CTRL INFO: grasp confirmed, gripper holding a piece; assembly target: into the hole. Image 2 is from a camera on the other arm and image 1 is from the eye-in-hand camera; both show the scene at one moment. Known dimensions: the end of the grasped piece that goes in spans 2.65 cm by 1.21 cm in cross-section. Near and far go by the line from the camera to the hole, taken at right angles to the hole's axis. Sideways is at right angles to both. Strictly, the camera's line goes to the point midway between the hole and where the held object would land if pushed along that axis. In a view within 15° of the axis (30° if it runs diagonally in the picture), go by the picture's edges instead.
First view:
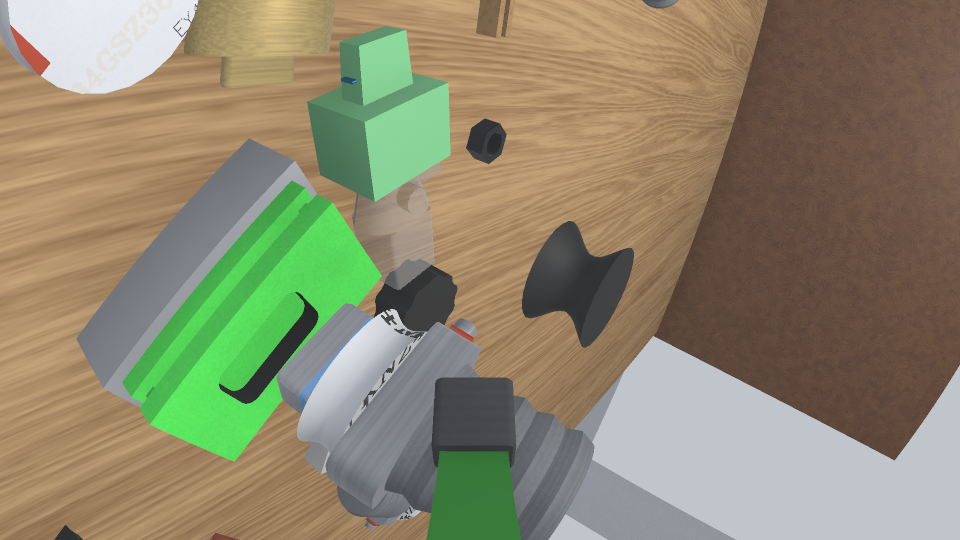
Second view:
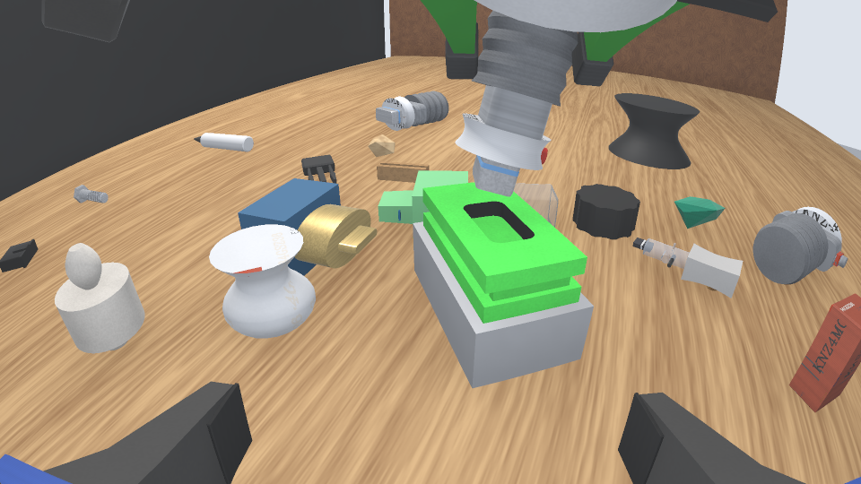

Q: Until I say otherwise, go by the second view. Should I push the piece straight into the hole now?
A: Not yet. Tilt the piece's rear end 13° left and 10° closer to the camera, pivoting on its tip. Twist it 19° counterclockwise, as seen from its rear end. Move the piece 3 mm right and 6 mm closer to the camera. Then push it straight in.

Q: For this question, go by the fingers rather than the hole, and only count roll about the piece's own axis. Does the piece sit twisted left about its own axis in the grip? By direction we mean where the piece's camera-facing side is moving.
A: No
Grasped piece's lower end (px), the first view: [314, 349]
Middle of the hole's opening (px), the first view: [270, 349]
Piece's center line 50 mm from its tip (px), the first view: [499, 470]
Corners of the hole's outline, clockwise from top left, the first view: [293, 286], [322, 317], [250, 407], [213, 385]
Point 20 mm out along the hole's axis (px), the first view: [322, 394]
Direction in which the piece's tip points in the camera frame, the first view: [-0.85, -0.49, 0.19]
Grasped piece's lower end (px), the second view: [490, 183]
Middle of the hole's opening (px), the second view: [497, 220]
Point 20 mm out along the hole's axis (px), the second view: [500, 164]
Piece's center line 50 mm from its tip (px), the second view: [529, 41]
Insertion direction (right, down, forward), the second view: [0.01, 0.87, 0.49]
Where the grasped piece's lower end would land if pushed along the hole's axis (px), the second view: [488, 212]
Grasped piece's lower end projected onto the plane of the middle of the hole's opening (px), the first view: [287, 327]
